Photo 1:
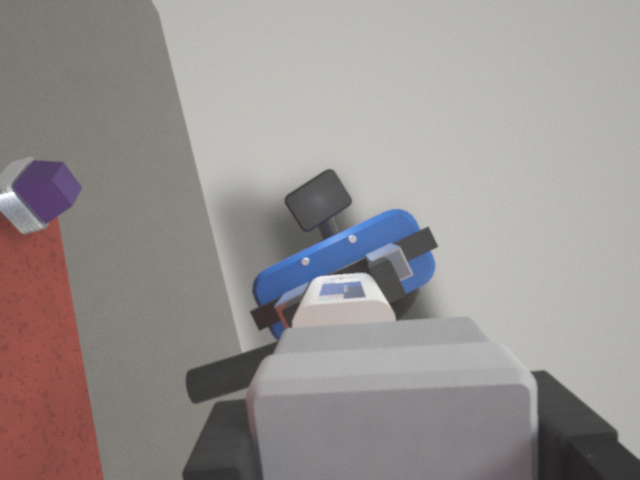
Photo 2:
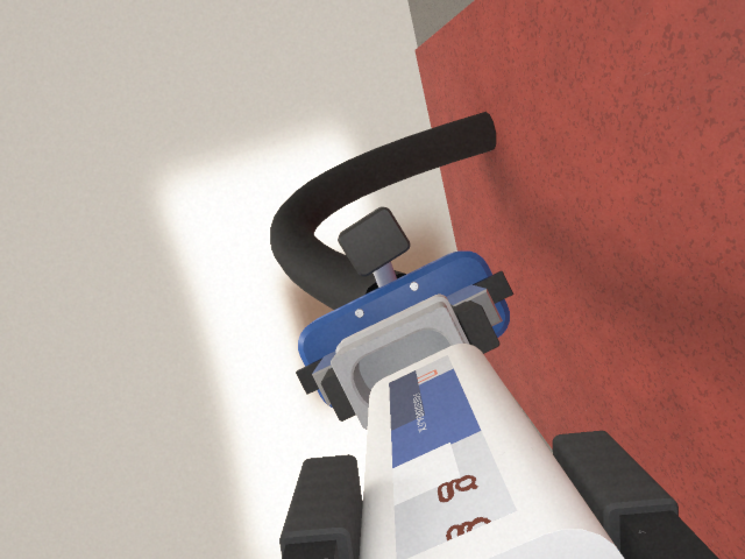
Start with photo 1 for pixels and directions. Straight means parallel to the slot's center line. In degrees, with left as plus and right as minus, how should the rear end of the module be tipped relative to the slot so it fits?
-2°
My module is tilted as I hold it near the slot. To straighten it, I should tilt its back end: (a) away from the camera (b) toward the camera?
b
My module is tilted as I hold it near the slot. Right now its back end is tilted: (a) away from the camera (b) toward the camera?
a
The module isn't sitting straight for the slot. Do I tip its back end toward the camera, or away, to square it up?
Toward
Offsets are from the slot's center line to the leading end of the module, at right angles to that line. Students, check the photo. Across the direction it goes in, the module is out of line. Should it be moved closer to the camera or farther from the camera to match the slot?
Closer
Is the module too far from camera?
Yes
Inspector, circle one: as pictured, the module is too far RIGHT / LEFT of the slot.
Left
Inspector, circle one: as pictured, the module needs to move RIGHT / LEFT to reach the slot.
Right
